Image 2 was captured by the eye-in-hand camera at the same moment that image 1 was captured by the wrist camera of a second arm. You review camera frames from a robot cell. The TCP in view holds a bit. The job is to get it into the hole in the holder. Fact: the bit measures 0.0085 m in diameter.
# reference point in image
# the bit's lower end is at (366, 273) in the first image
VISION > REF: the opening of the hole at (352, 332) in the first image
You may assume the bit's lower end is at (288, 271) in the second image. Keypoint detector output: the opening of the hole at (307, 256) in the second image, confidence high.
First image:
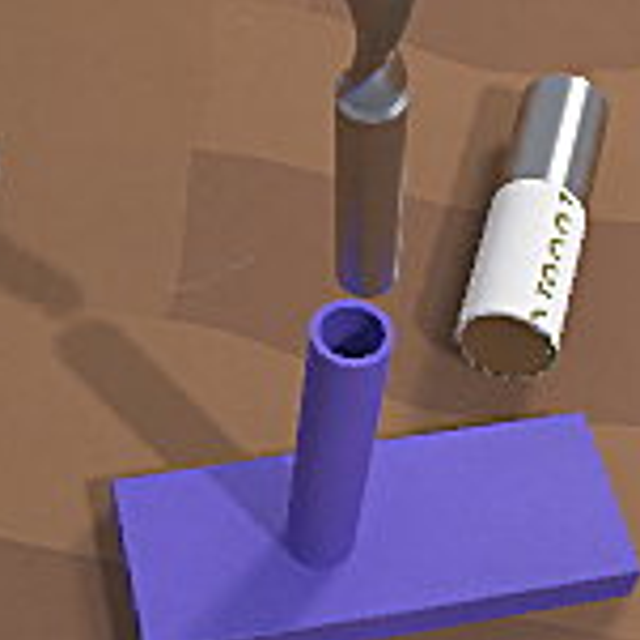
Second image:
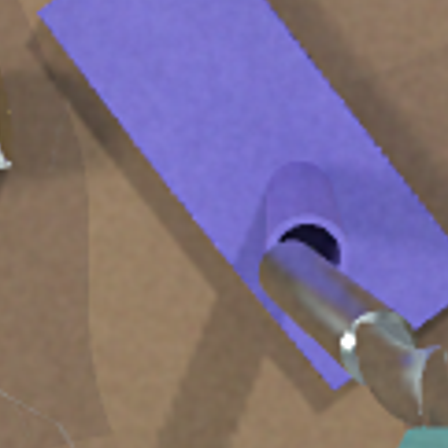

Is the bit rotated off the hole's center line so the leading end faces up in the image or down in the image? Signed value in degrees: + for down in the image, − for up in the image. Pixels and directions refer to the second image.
0

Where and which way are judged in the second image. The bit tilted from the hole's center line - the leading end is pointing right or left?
Left

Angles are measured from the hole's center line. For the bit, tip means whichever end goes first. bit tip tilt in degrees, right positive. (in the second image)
-12

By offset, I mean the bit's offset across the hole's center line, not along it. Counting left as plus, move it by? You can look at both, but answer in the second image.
-2.8 mm

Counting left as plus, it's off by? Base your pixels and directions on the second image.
2.8 mm

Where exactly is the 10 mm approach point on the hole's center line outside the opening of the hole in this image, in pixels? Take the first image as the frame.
(359, 285)

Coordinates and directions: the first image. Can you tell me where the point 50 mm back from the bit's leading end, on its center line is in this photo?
(373, 48)

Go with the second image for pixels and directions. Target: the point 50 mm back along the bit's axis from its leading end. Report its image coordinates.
(403, 369)

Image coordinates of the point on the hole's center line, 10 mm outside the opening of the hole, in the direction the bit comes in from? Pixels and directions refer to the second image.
(309, 271)

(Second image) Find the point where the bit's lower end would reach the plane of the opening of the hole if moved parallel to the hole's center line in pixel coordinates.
(287, 256)

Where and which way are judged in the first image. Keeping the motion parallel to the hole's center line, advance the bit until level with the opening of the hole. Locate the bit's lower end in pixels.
(359, 317)
